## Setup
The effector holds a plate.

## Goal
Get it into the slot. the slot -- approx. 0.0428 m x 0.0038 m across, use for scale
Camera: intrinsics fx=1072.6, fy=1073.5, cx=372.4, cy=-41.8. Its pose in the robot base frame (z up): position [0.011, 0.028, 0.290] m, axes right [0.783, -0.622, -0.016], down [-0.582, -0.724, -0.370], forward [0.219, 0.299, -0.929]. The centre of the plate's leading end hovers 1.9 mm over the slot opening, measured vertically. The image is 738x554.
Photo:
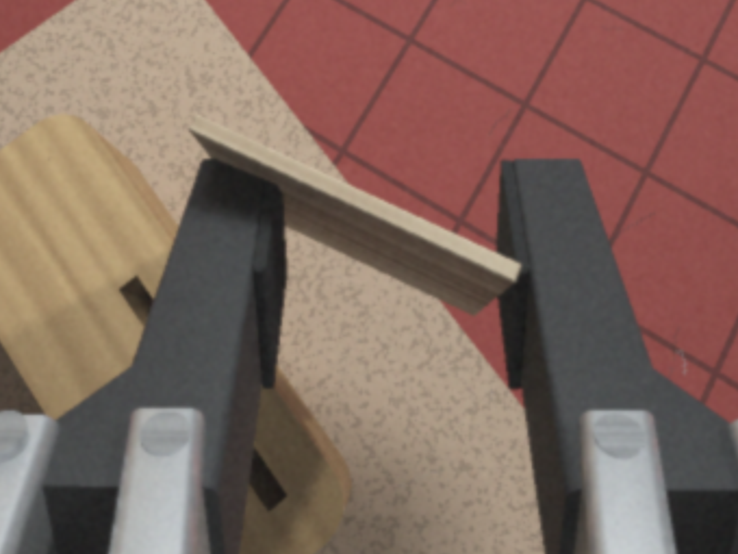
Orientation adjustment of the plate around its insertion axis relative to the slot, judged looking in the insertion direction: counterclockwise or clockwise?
clockwise
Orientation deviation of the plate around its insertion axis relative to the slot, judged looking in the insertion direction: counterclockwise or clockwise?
counterclockwise
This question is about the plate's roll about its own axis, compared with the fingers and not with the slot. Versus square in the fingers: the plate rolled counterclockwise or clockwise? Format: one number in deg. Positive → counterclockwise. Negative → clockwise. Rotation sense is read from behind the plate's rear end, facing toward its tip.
-25
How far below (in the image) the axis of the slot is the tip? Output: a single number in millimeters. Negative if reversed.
-20.6
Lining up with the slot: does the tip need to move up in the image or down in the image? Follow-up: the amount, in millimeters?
Down, 20.6 mm
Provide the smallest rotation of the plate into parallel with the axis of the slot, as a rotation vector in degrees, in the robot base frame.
[0, 0, 0]
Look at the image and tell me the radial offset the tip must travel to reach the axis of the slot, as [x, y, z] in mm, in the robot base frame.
[-33.6, 0.4, 0.0]
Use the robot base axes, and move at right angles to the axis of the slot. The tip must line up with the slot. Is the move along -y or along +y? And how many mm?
+y, 0.4 mm
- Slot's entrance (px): (200, 388)
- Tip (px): (363, 256)
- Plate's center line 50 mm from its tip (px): (354, 211)
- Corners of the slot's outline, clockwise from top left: (118, 289), (136, 274), (288, 495), (268, 512)
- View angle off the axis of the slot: 9 deg
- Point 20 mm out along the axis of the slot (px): (177, 389)
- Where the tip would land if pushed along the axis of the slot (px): (363, 258)
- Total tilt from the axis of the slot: 0 deg
